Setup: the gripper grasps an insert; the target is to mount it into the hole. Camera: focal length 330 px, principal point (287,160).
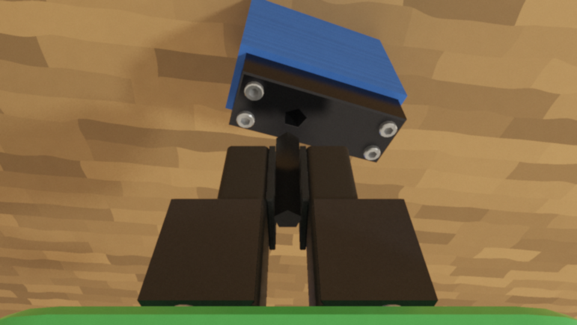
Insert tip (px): (287,141)
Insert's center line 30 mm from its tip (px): (287,206)
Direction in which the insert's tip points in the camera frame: [0.00, -0.68, 0.73]
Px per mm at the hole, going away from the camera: 2.2
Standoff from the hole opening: 10.3 mm
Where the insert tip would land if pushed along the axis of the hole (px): (287,123)
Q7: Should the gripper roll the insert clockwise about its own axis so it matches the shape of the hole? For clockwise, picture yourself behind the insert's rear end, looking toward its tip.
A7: Yes
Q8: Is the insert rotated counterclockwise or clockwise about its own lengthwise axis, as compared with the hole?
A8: Counterclockwise
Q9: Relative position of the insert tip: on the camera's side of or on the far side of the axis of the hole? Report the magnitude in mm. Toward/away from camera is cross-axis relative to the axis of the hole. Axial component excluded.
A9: Far side, 2.5 mm
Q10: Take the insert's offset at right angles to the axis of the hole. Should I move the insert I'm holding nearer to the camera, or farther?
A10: I should move it nearer.
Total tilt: 0°
